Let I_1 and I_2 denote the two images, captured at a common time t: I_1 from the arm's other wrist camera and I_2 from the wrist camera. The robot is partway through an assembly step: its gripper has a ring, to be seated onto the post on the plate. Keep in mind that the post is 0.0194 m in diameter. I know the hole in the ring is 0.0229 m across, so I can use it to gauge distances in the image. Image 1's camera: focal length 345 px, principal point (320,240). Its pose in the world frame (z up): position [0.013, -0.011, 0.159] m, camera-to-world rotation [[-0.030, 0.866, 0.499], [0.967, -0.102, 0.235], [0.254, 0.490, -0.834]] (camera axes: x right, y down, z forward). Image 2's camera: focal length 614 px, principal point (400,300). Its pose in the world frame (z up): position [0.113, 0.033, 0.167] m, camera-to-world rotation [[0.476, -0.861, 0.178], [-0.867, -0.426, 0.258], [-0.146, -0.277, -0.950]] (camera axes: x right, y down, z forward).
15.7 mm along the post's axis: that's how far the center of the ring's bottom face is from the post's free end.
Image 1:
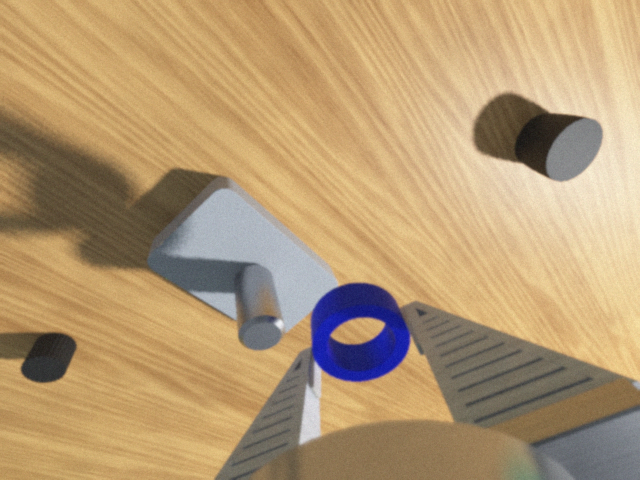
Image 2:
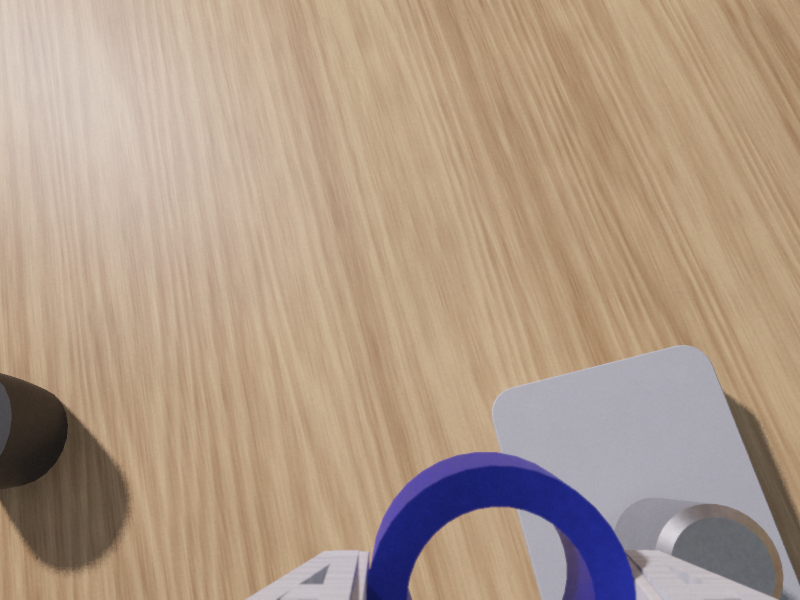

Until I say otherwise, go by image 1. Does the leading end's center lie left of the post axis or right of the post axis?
right
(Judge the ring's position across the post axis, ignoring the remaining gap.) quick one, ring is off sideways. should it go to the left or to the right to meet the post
to the left
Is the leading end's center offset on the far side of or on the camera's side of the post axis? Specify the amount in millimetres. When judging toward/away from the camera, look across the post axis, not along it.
8.6 mm to the camera's side
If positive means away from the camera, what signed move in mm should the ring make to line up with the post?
+8.6 mm
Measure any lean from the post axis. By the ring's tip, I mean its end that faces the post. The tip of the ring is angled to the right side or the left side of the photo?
It is angled to the right side.
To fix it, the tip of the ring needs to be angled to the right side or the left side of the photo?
It needs to be angled to the left side.
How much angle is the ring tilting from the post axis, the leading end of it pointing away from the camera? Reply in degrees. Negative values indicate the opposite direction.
7
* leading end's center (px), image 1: (355,320)
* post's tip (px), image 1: (262,336)
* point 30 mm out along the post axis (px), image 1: (273,401)
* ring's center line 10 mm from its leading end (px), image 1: (359,338)
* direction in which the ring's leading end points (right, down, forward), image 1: [-0.06, -0.43, 0.90]
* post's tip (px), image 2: (722,568)
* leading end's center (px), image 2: (486,568)
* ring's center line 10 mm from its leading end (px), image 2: (496,594)
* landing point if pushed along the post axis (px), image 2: (487,555)
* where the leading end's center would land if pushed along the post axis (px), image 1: (342,293)
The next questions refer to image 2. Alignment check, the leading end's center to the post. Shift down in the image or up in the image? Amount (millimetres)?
1.3 mm down
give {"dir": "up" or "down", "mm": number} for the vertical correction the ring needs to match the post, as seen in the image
{"dir": "down", "mm": 1.3}
